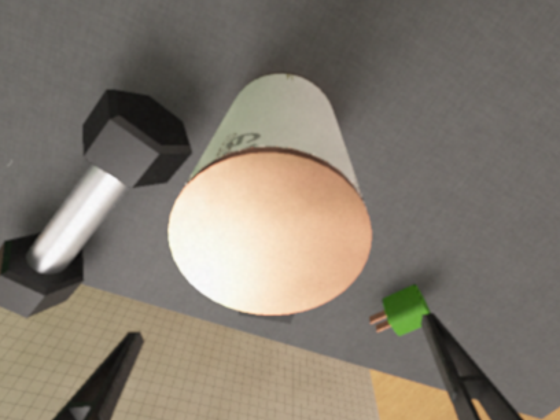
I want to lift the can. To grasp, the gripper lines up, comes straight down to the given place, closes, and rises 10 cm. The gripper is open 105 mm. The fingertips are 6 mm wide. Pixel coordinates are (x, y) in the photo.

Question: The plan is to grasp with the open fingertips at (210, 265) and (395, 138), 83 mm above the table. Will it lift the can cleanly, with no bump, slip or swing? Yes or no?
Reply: Yes
